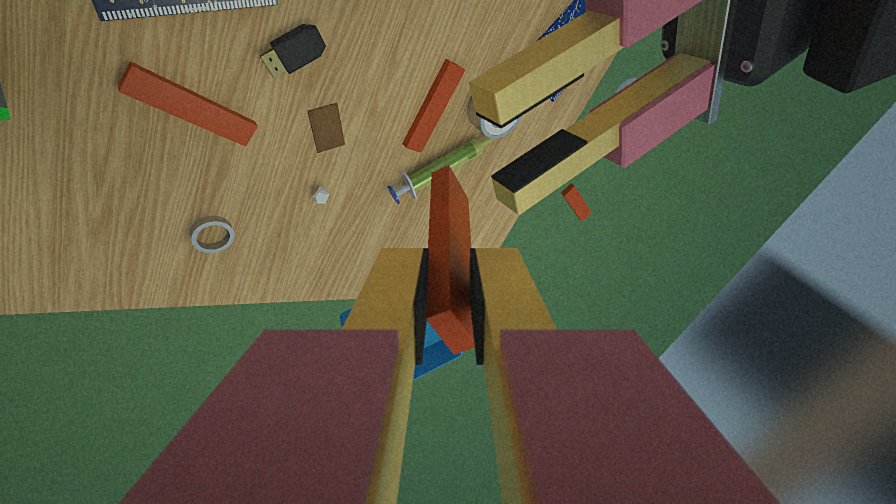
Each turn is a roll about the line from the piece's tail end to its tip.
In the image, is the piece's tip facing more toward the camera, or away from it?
away
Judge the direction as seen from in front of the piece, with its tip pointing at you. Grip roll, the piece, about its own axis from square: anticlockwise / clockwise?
clockwise
